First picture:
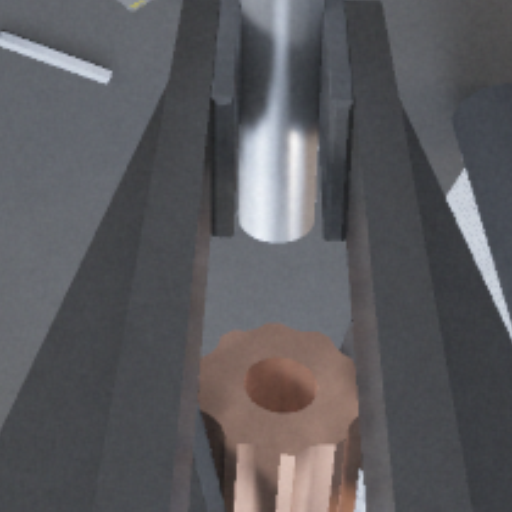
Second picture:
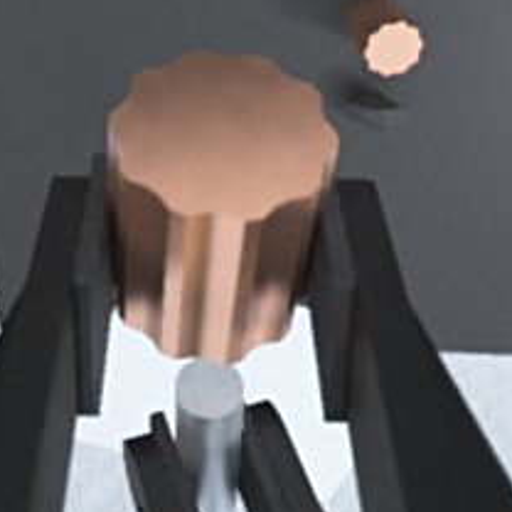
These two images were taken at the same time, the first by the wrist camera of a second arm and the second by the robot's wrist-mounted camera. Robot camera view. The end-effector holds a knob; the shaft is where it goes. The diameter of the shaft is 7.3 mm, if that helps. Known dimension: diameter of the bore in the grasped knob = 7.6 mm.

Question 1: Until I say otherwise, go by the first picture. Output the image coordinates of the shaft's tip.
(276, 216)
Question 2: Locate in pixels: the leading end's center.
(280, 384)
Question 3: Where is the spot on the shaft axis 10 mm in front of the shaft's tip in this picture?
(274, 296)
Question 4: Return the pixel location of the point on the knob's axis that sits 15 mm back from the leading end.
(271, 490)
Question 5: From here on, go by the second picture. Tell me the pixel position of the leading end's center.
(206, 279)
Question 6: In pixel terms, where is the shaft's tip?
(209, 386)
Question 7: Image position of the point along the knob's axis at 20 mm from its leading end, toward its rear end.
(222, 133)
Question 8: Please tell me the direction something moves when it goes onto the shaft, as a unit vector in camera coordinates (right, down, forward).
[0.04, 0.70, 0.72]
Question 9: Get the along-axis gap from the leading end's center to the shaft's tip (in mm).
21 mm
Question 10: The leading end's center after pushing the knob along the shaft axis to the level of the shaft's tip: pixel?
(204, 398)
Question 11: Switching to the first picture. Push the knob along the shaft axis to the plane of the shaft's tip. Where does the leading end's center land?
(285, 225)
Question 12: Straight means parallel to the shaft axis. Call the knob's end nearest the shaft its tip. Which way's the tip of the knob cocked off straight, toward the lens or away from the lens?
Away
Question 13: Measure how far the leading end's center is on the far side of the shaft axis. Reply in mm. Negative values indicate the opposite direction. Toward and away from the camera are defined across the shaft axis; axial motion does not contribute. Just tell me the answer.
-1
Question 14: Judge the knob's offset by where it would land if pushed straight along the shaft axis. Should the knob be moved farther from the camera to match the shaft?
Yes
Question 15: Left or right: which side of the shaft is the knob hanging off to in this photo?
right
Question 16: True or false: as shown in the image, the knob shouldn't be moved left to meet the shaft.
False
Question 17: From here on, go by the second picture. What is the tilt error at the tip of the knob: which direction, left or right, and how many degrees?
Left, 2.9°
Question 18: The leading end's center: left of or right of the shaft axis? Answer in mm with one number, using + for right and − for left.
0
